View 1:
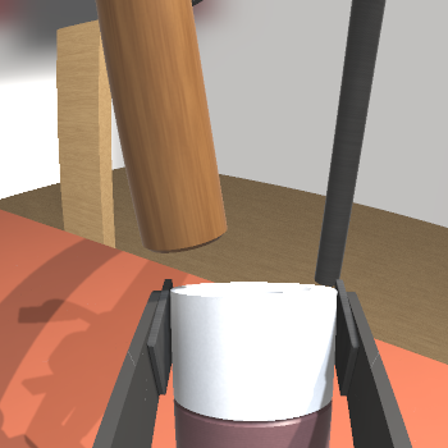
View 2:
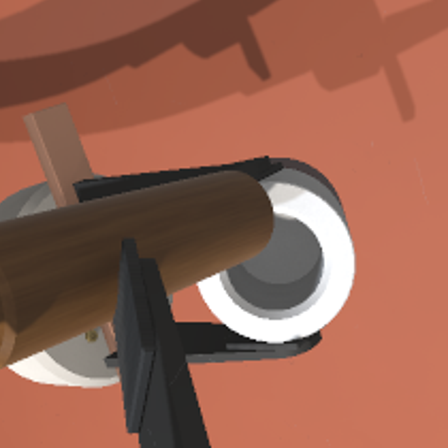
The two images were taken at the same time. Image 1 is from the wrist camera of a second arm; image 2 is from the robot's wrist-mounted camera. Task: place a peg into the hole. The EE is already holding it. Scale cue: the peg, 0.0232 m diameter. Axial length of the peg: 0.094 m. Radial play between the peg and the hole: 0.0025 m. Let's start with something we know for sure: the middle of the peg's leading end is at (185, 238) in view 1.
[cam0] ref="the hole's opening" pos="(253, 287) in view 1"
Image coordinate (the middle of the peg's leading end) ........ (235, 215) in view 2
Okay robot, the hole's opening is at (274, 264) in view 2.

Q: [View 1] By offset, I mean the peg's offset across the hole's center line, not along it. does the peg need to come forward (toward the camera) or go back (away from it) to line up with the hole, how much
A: back, 2.9 mm
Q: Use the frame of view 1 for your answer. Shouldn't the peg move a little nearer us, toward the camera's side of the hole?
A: No
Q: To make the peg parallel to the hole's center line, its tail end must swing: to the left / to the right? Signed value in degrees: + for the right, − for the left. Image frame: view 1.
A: 9
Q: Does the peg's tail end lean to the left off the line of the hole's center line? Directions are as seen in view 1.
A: yes
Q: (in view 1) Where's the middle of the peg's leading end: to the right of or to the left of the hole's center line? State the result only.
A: left
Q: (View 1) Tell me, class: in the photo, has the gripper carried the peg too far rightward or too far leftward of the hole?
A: It has carried it too far leftward.
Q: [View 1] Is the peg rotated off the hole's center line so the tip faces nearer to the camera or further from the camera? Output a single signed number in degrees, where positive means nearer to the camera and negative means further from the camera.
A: -20
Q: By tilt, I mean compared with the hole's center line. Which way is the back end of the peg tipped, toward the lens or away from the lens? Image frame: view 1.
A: Toward the lens
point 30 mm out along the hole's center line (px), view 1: (254, 179)
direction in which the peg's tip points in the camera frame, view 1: [0.14, 0.88, 0.46]
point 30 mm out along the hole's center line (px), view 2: (268, 297)
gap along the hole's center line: 13.5 mm
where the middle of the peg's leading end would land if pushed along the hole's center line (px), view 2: (239, 205)
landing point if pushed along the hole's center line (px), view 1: (185, 288)
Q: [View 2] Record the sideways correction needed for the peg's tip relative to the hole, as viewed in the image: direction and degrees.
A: Left, 22°
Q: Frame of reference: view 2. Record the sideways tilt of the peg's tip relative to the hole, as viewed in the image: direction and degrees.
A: Right, 22°
